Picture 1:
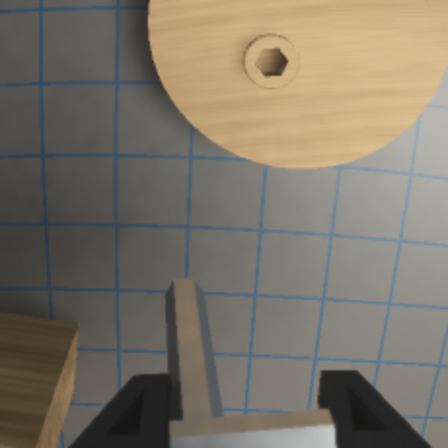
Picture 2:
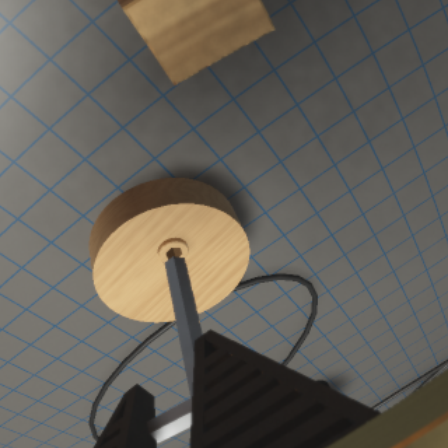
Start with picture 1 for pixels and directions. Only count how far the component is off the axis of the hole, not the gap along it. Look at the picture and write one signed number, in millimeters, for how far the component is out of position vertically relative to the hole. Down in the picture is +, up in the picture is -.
+32.7 mm

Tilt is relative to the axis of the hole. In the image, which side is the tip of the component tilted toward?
Left

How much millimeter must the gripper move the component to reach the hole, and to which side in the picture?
16.4 mm to the right

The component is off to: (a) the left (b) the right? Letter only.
a

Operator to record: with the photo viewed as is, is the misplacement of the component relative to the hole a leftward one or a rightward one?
Leftward
